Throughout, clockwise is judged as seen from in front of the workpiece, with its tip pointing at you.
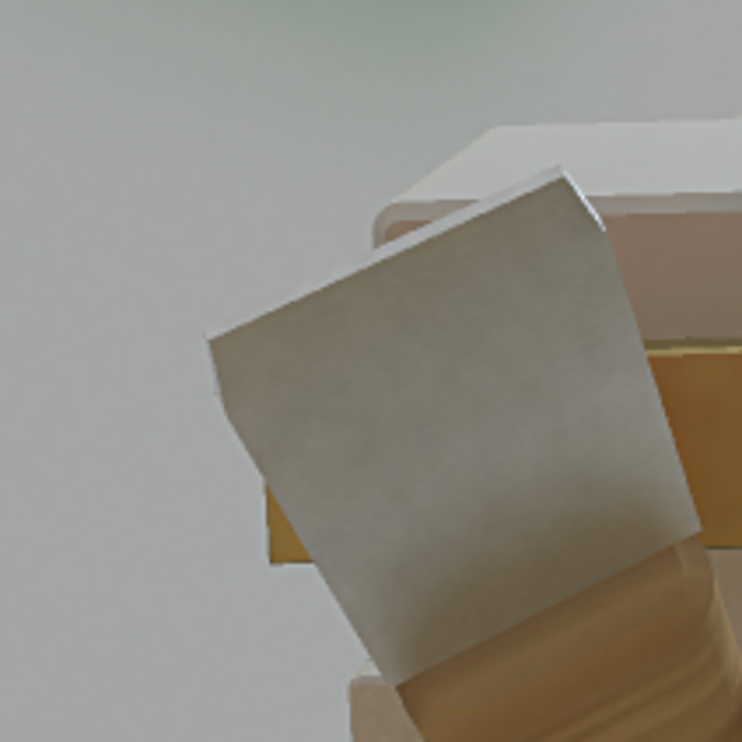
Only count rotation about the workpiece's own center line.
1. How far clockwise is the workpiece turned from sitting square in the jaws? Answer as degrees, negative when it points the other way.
-28
